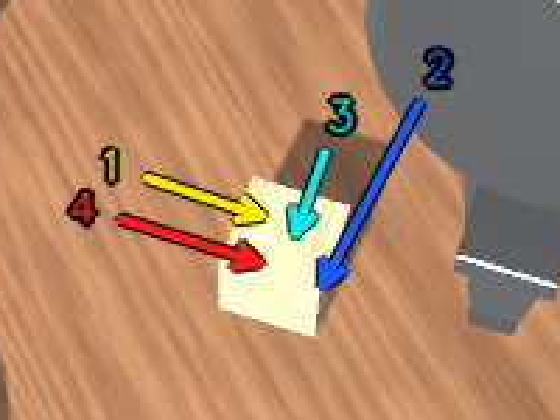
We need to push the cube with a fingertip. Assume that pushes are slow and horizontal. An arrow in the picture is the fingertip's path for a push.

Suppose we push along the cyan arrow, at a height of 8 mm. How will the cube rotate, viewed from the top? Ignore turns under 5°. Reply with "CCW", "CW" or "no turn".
no turn
